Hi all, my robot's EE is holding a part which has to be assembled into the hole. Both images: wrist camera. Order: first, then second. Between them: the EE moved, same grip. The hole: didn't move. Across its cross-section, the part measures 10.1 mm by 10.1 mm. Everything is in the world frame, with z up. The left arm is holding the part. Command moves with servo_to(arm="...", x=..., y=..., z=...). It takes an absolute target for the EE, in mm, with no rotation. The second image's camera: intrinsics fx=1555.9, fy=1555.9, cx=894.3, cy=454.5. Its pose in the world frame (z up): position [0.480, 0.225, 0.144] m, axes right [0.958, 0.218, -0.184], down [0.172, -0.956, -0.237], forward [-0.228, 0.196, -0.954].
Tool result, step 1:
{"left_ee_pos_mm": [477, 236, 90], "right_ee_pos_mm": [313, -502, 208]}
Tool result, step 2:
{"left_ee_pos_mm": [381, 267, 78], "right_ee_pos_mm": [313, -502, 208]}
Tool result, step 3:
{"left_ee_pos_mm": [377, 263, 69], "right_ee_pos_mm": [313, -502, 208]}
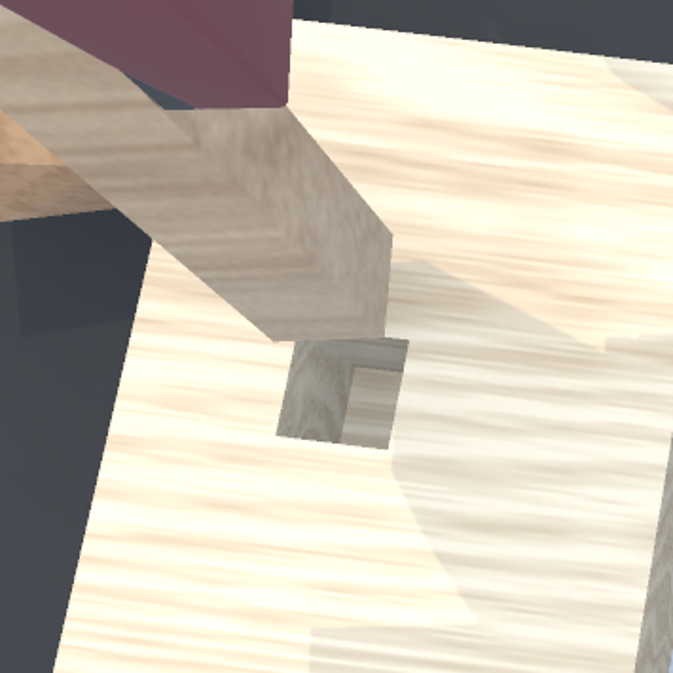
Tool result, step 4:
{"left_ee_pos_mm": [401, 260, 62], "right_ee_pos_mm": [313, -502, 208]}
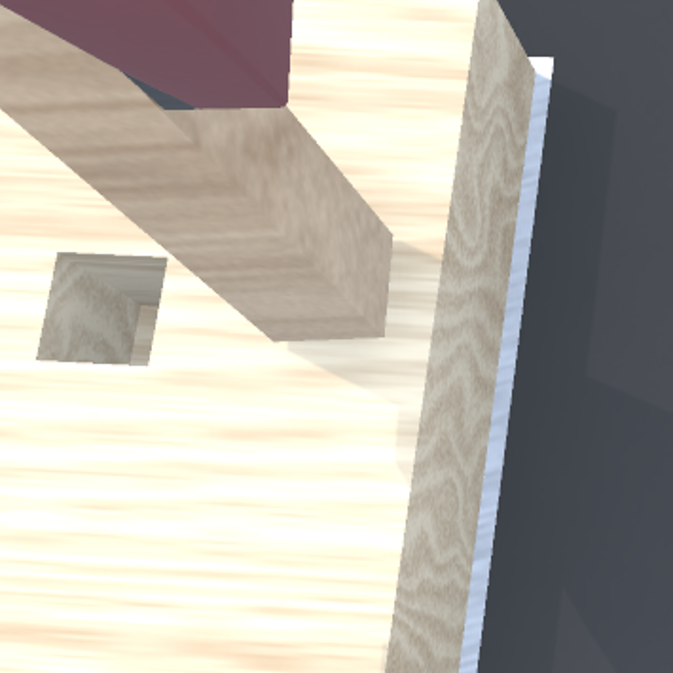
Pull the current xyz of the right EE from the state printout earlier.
[313, -502, 208]
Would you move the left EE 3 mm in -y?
servo_to(arm="left", x=401, y=257, z=62)
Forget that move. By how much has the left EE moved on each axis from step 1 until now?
[-76, 24, -28]
